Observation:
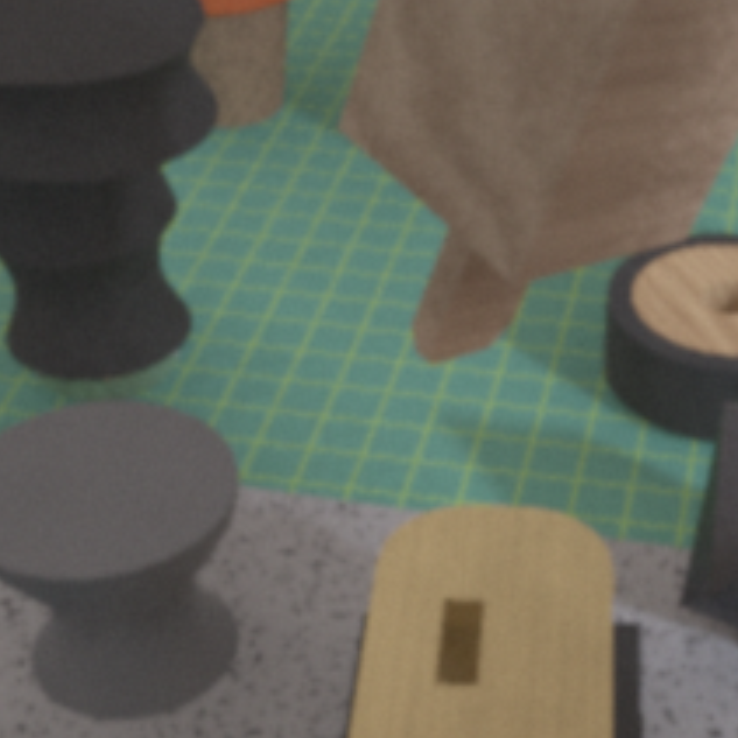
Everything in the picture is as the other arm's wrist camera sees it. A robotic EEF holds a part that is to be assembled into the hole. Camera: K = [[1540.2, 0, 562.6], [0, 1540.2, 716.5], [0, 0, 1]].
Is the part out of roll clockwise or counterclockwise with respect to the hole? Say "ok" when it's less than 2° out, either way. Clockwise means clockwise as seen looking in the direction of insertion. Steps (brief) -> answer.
Across its lower end, its midline runs from (444, 342) to (460, 357)
Matched to the hole, that would run from (441, 346) to (463, 353)
So it's rolled about 41° clockwise
Answer: clockwise
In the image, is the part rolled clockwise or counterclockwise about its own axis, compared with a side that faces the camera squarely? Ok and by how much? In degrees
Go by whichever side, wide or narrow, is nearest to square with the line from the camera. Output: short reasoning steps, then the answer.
Across its lower end, its midline runs from (444, 342) to (460, 357)
Square to the camera, that would run from (441, 345) to (463, 354)
So it's rolled about 33° clockwise
Answer: 33° clockwise
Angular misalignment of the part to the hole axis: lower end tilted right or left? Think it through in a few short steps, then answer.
Lower end at (452, 349)
30 mm back along its center line: (553, 100)
If it were straight, that would be at (444, 80)
The difference has a component of 109.2 px right
At about 10.48 px/mm, that's 109.2 / 10.48 = 10.4 mm
Its top leans asin(10.4 / 30) = 20° that way, so its lower end points left
Answer: left
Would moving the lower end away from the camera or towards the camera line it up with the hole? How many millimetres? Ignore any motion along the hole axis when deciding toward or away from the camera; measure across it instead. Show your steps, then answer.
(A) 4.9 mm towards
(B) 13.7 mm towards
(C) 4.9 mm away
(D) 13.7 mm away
Lower end at (452, 349), hole at (460, 641)
Gap along the axis ≈ 31.1 mm
Pushed straight in, it lands at (459, 563)
Its miss has a component of 77.4 px away from the camera
Scale that way ≈ 5.66 px/mm
Offset = 77.4 / 5.66 = 13.7 mm
Answer: B
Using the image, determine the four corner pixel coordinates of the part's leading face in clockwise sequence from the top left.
(415, 351), (473, 334), (488, 348), (431, 366)
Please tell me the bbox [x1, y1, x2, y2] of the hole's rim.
[434, 598, 485, 685]
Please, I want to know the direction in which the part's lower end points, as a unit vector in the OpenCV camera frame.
[-0.37, 0.64, 0.67]
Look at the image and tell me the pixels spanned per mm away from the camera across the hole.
5.9
